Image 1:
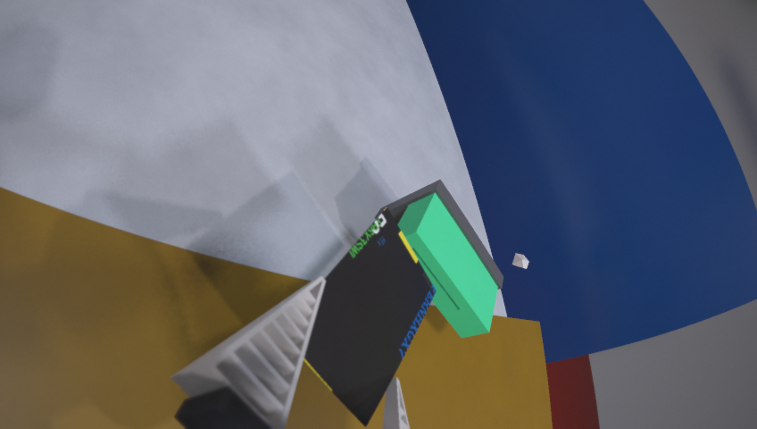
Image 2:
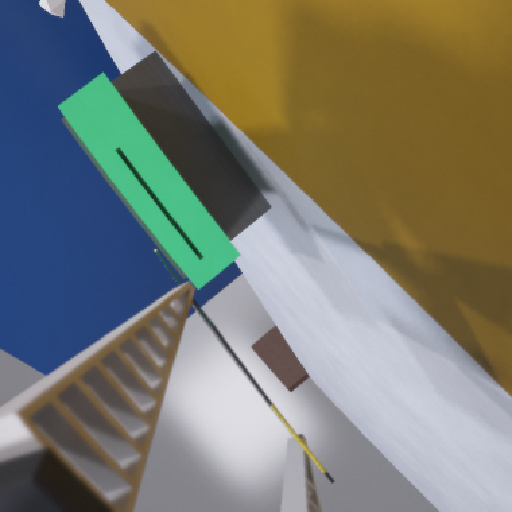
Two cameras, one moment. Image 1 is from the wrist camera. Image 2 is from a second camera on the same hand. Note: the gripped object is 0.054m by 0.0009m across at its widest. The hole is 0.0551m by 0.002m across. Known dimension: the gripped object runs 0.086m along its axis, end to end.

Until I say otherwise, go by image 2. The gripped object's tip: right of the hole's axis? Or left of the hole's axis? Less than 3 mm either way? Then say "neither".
Right
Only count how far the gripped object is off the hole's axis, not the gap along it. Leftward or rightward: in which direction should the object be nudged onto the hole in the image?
Leftward
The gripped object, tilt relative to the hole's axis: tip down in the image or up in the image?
Up
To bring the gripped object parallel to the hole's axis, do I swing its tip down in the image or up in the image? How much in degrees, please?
Down, 4°
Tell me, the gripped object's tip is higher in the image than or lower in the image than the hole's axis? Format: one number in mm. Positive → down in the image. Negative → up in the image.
38
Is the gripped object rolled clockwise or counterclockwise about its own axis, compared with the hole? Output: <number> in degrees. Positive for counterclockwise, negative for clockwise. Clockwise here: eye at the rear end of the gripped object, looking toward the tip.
-4
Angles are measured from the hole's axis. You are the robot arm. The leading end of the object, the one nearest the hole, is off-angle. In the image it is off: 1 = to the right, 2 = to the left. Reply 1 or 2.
2
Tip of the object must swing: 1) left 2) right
2
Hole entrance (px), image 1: [437, 280]
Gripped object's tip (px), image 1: [412, 251]
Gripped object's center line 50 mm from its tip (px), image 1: [370, 318]
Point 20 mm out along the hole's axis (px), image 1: [428, 304]
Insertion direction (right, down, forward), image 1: [0.36, -0.55, 0.75]
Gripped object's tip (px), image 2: [196, 308]
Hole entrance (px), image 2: [159, 204]
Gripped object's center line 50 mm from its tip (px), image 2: [233, 357]
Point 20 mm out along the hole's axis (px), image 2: [163, 206]
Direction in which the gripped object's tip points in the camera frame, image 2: [-0.35, -0.08, 0.93]
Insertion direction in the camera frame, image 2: [-0.29, -0.01, 0.96]
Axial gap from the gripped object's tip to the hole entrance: 20 mm
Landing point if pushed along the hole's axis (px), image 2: [188, 297]
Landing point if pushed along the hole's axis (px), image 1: [423, 229]
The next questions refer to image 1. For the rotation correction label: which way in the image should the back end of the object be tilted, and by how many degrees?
Right, 4°
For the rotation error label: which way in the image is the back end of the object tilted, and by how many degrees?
Left, 4°
